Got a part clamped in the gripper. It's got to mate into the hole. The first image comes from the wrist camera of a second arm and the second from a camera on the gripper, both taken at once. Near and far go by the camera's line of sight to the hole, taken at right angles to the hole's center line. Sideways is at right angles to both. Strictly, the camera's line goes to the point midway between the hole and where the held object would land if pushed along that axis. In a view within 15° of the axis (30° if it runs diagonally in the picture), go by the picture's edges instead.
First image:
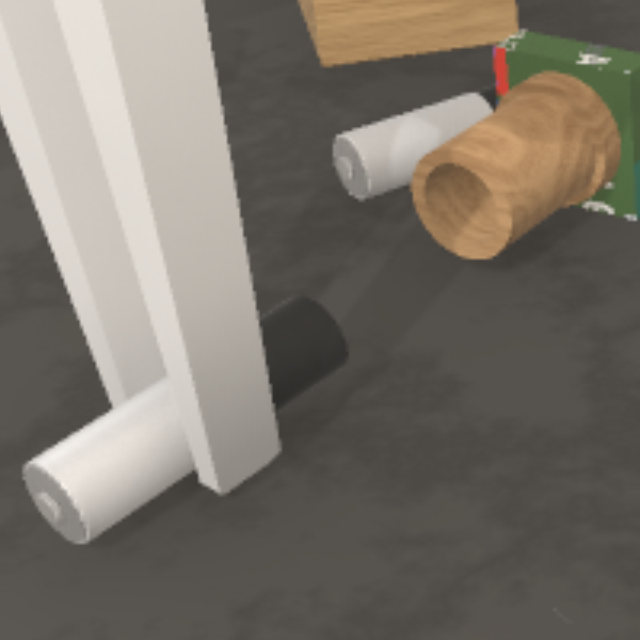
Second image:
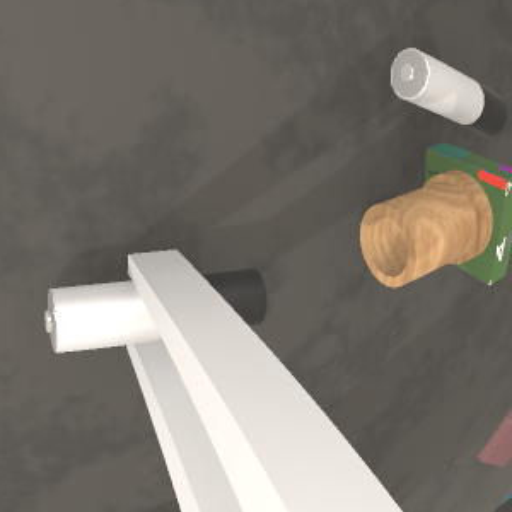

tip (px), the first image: (319, 331)
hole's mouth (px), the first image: (460, 205)
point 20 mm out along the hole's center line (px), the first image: (392, 251)
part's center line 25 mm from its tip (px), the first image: (195, 412)
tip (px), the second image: (254, 296)
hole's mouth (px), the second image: (386, 246)
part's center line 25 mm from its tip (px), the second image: (159, 309)
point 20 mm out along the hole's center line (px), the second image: (333, 267)
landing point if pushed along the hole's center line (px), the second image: (378, 249)
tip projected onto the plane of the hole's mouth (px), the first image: (473, 222)
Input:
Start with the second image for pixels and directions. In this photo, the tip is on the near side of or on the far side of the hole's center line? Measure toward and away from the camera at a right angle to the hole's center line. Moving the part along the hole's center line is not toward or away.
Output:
far side
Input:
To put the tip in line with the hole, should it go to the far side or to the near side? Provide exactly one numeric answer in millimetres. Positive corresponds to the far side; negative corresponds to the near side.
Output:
-4.0
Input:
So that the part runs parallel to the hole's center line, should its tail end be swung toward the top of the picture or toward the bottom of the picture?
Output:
down
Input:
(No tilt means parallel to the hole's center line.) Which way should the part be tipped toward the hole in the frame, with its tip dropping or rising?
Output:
rising
